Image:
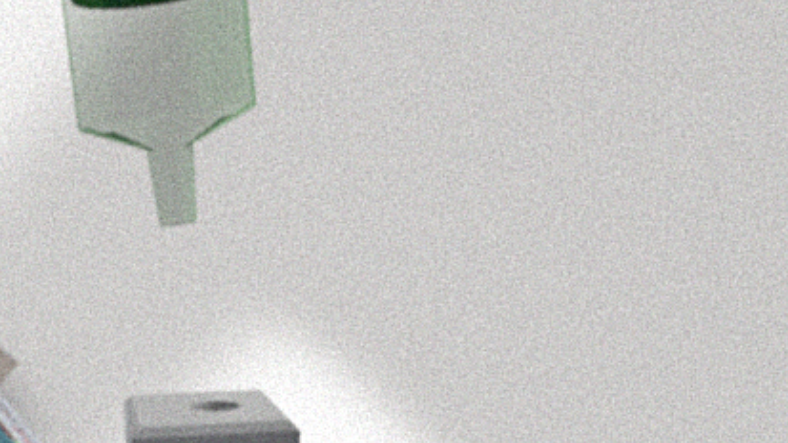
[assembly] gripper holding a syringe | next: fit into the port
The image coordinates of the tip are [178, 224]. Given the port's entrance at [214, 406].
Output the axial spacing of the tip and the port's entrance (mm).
21.3
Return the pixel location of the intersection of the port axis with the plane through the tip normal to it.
[211, 223]
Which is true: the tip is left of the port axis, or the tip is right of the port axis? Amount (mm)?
3.8 mm left
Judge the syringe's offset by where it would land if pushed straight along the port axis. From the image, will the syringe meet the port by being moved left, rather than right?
No
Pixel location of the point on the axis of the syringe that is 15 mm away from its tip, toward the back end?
[162, 85]
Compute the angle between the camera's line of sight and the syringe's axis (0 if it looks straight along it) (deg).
88.8
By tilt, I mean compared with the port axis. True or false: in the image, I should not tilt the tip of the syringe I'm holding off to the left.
False
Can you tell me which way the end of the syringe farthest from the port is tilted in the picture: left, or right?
Left
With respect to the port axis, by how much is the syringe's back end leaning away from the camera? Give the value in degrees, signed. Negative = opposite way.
0.1
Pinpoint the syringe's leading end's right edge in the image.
[196, 222]
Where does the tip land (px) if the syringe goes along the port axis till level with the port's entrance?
[183, 409]
